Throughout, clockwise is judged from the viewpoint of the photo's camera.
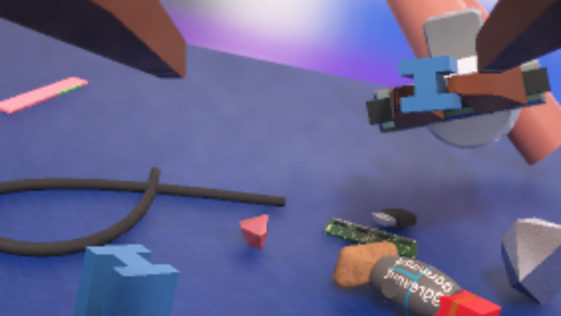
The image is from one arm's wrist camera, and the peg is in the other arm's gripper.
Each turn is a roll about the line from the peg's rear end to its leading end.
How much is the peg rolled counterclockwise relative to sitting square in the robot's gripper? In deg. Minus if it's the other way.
-6
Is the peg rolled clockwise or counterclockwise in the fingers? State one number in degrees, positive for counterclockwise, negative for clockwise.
-6
